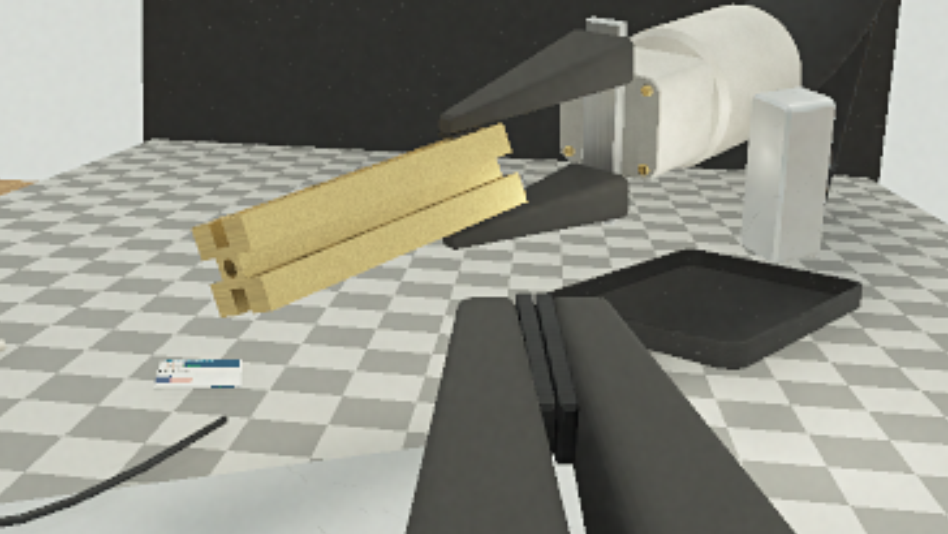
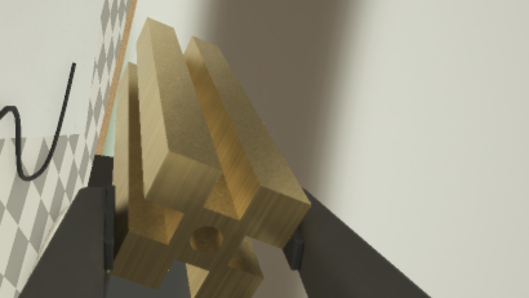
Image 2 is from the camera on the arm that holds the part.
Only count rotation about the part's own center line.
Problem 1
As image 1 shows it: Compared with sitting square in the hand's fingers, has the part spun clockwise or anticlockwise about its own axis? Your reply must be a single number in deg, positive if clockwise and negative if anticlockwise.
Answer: -23
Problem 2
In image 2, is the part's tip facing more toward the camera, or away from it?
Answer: away
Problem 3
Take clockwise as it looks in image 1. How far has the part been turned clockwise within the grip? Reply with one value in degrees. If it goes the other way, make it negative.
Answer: -23
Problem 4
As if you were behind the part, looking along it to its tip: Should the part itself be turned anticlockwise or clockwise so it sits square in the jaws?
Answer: anticlockwise
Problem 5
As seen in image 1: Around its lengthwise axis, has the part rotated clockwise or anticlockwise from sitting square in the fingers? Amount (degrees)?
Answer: anticlockwise, 23°
